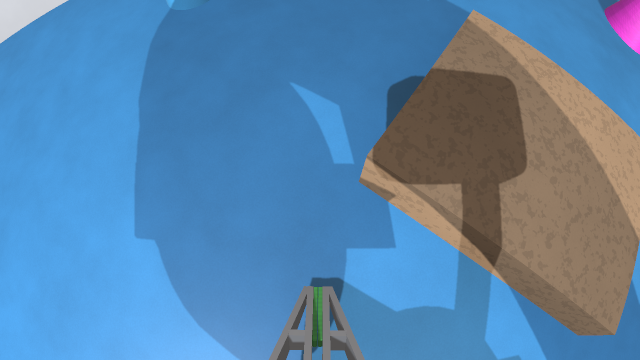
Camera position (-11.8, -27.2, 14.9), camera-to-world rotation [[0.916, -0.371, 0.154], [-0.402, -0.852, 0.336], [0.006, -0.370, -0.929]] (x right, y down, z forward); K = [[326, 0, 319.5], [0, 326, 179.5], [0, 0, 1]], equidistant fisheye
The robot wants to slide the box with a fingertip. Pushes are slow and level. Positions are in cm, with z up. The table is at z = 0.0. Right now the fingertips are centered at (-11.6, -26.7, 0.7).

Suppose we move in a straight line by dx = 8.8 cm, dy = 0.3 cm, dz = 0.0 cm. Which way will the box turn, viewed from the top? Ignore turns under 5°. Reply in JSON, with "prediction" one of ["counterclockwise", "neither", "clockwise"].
{"prediction": "neither"}

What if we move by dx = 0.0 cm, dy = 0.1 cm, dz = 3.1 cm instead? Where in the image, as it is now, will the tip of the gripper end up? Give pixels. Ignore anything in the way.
(317, 284)

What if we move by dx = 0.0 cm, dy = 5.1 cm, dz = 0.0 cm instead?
(274, 188)
